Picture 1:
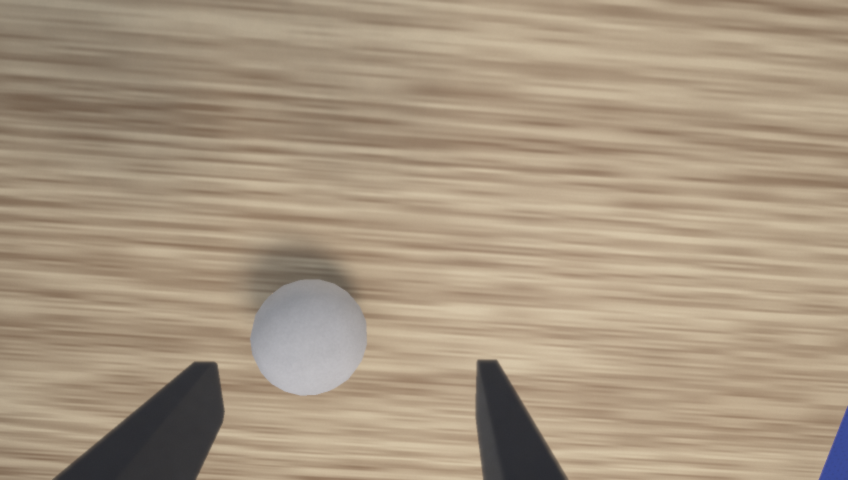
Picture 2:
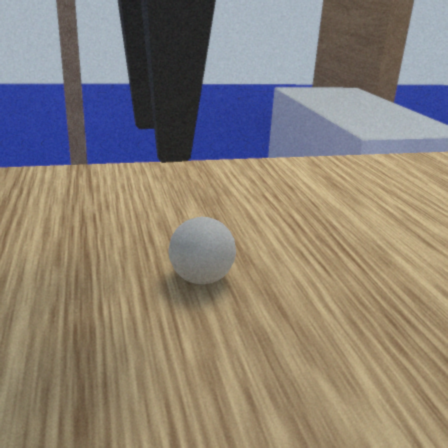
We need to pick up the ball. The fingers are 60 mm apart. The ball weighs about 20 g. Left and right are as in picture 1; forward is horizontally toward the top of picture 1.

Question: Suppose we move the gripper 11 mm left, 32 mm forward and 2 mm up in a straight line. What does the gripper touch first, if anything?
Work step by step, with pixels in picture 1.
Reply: Path of the gripper's tip: (348, 387) to (288, 263)
Height above the table: 80 mm to 82 mm
Nothing is in the way.
Answer: Nothing
